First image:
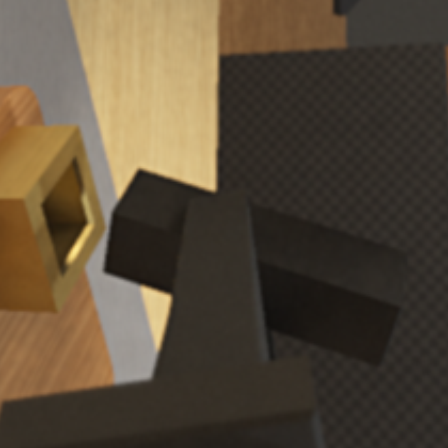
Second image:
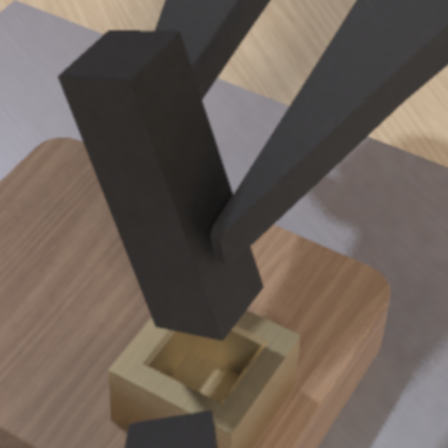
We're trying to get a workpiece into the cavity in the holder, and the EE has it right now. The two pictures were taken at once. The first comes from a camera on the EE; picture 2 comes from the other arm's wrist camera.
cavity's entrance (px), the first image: (69, 215)
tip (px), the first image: (120, 218)
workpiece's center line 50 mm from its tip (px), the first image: (371, 301)
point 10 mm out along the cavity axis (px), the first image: (114, 215)
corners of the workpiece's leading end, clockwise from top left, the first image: (137, 167), (128, 224), (101, 272), (110, 212)
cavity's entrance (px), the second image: (205, 352)
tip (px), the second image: (210, 308)
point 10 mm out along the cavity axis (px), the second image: (206, 318)
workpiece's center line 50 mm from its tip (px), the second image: (126, 76)
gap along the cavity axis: 11.6 mm
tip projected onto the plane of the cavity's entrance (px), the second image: (208, 348)
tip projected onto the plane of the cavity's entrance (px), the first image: (67, 218)
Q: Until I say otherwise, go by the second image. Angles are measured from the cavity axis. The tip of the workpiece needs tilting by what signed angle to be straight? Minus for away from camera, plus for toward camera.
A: -11°
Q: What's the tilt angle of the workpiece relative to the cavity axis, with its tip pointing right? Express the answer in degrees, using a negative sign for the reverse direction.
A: +18
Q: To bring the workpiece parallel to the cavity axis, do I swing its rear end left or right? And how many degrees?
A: right, 18°
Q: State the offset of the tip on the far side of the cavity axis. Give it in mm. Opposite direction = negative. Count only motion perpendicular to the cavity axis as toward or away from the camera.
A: +0.9
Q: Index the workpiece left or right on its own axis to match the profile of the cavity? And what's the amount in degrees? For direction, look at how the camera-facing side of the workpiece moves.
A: 0°
